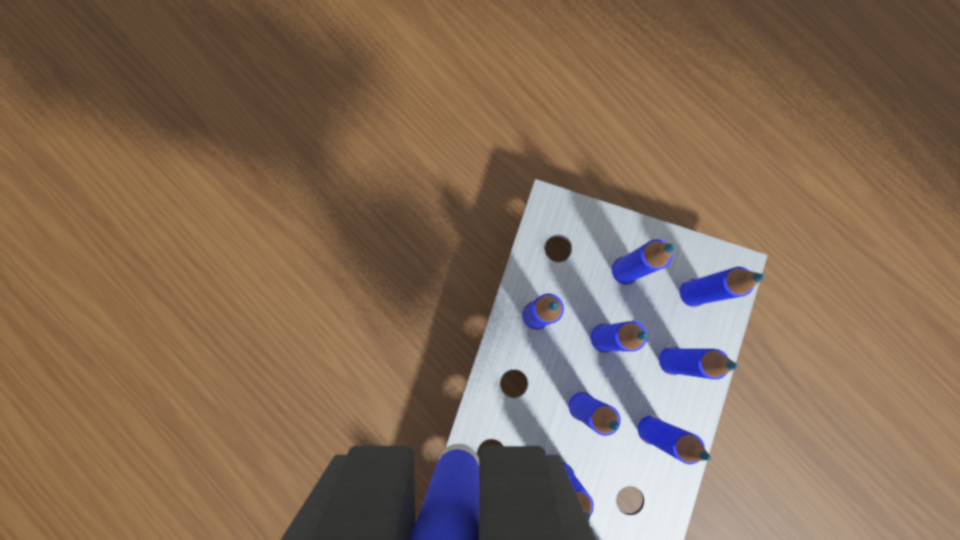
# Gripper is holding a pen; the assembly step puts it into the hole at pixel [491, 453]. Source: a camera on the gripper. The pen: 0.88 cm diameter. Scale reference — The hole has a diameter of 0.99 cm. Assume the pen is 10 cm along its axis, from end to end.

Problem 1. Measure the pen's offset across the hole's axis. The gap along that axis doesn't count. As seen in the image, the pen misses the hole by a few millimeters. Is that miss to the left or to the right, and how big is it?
To the left, 8 mm

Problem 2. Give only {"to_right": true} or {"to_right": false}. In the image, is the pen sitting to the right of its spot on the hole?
{"to_right": false}

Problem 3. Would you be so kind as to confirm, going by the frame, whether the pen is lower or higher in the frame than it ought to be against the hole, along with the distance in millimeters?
Higher, 10 mm

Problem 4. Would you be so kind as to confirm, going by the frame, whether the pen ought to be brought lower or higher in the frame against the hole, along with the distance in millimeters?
Lower, 10 mm

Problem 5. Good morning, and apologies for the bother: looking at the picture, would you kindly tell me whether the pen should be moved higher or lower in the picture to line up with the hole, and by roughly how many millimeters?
Lower, by 10 mm
